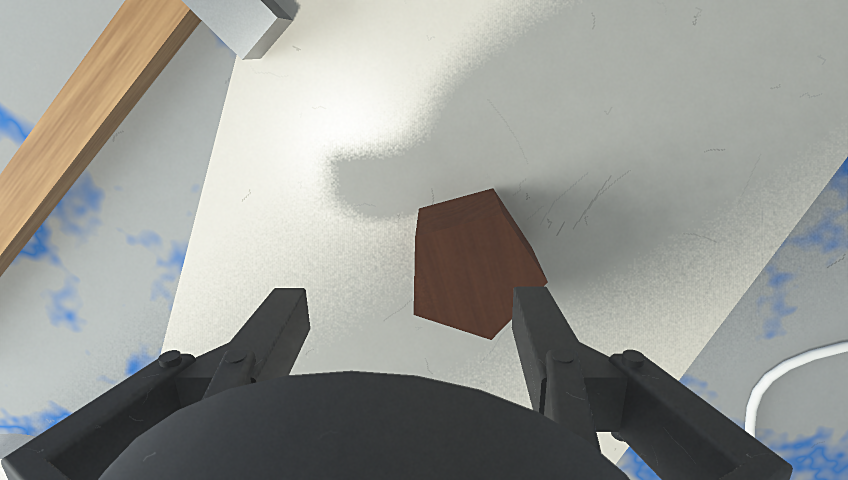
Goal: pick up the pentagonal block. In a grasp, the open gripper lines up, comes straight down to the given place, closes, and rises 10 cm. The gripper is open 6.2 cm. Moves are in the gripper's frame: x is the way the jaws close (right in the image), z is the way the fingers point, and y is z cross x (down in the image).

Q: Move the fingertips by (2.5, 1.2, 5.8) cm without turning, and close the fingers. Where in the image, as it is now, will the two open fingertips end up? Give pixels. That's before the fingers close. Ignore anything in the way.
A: (403, 266) and (551, 265)

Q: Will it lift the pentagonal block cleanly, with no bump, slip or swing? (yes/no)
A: yes
